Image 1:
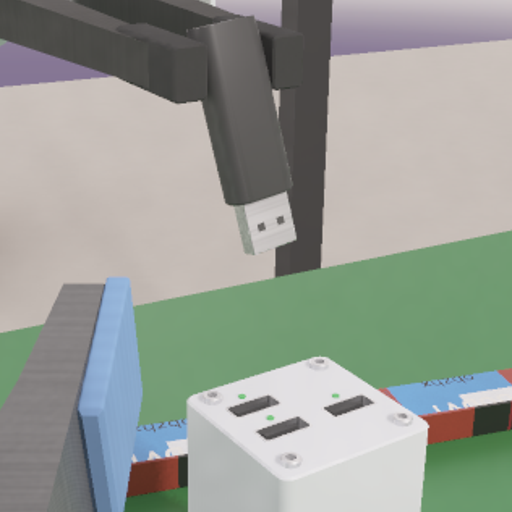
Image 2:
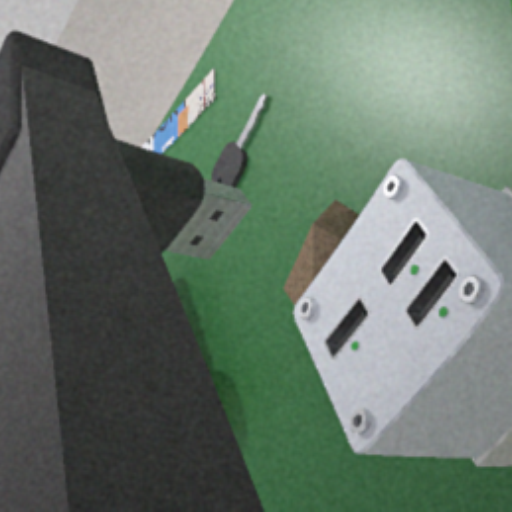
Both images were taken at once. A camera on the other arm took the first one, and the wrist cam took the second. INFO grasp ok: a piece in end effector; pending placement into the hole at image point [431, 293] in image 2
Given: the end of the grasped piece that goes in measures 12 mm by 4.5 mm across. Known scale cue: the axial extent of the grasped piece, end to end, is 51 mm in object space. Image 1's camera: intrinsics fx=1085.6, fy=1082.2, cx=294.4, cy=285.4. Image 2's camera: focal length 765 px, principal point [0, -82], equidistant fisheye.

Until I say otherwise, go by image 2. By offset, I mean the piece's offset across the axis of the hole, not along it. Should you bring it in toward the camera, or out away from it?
In toward the camera
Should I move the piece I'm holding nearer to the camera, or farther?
I should move it nearer.
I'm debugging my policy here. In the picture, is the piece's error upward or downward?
Upward
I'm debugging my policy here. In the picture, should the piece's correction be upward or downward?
Downward
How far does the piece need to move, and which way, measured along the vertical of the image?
3 mm toward the bottom
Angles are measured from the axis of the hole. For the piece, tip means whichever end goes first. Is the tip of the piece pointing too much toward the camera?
No
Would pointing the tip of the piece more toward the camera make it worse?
No
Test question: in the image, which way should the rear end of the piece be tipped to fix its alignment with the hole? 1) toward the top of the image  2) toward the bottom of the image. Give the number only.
1
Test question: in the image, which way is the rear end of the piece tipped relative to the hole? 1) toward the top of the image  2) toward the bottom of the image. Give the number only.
2
